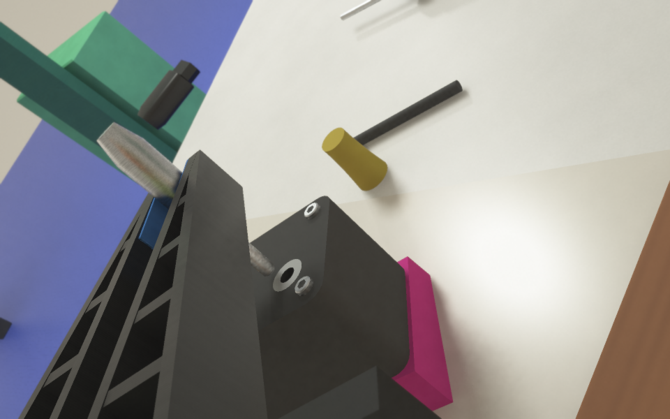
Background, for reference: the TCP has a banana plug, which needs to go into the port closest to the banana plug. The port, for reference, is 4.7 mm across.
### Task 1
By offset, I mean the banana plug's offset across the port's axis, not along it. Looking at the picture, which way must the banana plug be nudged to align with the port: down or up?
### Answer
Up
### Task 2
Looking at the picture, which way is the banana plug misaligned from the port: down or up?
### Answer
Down
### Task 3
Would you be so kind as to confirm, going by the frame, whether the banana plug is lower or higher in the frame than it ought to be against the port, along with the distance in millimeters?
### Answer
Lower, 1.9 mm
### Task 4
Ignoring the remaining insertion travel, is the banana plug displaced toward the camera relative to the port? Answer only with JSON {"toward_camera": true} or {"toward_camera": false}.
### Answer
{"toward_camera": false}
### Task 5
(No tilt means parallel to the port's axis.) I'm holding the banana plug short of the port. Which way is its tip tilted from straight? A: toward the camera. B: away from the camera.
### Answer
A
